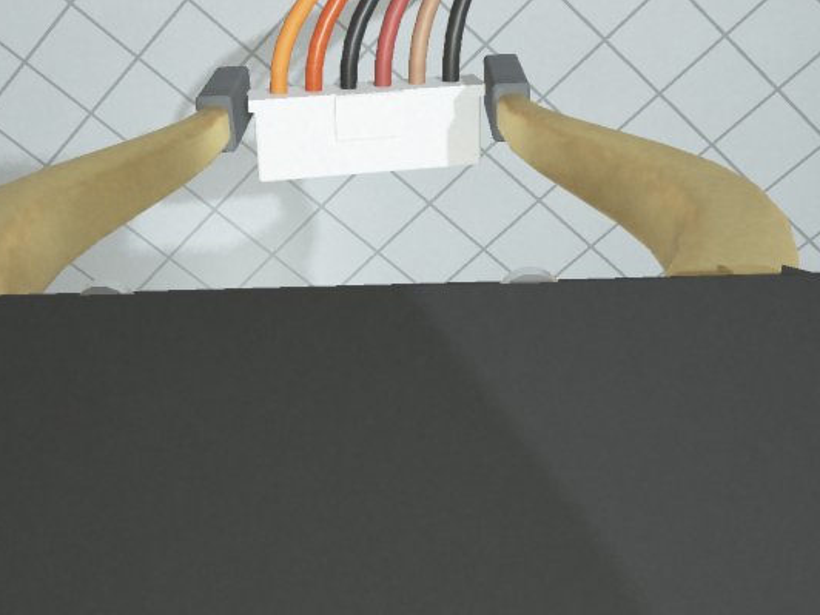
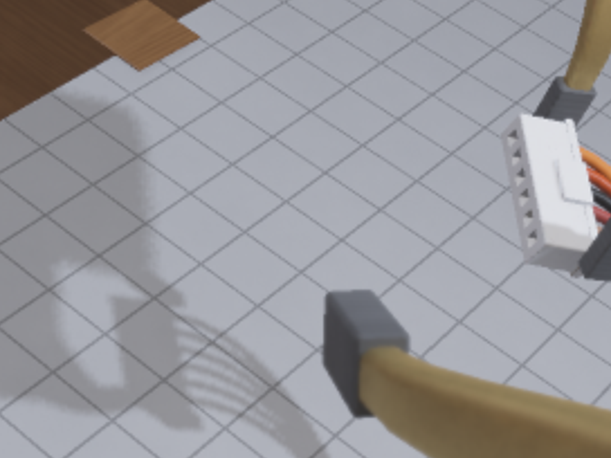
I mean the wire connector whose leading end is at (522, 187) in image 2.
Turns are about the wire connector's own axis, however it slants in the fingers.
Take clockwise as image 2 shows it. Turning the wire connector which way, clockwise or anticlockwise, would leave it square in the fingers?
anticlockwise
